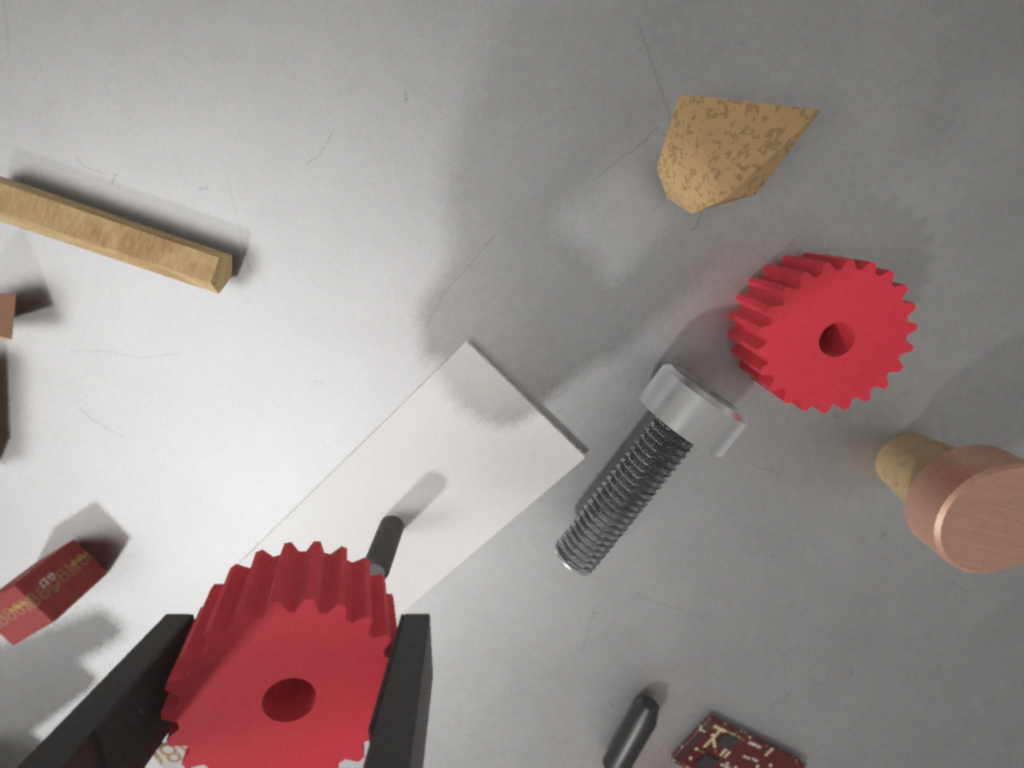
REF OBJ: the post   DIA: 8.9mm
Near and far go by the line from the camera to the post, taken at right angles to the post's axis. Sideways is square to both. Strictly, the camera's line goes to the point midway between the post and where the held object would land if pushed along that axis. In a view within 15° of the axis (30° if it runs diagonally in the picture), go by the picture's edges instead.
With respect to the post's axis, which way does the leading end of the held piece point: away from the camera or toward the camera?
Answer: away

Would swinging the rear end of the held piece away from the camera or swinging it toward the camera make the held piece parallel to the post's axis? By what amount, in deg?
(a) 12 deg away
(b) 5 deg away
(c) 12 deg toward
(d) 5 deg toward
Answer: a

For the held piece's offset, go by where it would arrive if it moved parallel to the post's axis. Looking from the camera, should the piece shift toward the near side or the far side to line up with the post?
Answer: Far side

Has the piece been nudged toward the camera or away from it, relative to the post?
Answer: Toward it

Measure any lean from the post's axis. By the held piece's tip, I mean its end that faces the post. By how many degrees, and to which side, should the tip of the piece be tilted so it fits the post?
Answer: 12° to the right

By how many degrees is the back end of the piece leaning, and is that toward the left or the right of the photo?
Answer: 12°, toward the right.
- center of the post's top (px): [374, 572]
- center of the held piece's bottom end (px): [300, 626]
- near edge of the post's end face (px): [378, 564]
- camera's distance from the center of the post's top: 18.4 cm
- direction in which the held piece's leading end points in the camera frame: [-0.27, -0.22, 0.94]
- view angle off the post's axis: 40 deg
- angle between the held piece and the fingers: 16 deg
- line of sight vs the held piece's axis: 36 deg

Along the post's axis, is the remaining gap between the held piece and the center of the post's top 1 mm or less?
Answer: no
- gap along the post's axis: 38.2 mm
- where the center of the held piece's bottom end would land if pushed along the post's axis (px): [347, 533]
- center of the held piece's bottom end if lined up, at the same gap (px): [336, 673]
